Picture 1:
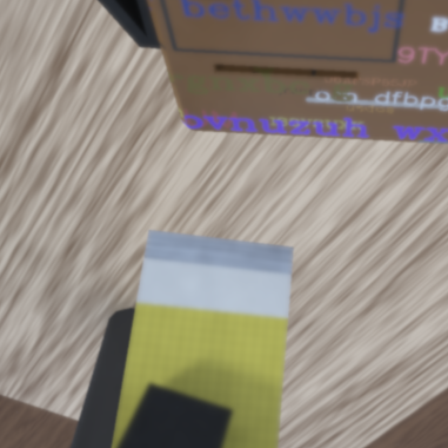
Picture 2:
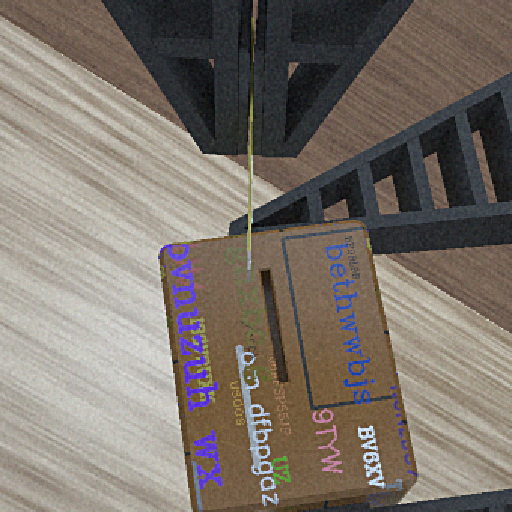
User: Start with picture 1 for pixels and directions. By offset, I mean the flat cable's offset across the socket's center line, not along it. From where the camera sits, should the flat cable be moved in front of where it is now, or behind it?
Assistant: in front

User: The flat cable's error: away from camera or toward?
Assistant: Away from the camera.

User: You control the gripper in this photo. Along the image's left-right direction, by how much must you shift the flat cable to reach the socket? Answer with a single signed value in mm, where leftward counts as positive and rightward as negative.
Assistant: -6.3 mm

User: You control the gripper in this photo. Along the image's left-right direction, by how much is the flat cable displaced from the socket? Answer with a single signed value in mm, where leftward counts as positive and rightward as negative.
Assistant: +6.3 mm

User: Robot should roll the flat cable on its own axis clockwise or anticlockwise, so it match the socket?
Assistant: anticlockwise

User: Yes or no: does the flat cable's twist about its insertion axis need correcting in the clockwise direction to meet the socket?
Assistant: No

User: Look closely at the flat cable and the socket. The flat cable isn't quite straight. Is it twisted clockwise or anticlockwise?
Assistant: clockwise

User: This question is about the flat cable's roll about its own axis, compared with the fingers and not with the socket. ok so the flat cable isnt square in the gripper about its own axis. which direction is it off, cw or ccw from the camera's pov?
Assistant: ccw

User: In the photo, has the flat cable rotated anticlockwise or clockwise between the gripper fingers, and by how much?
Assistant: It has rotated 1.6° anticlockwise between the fingers.
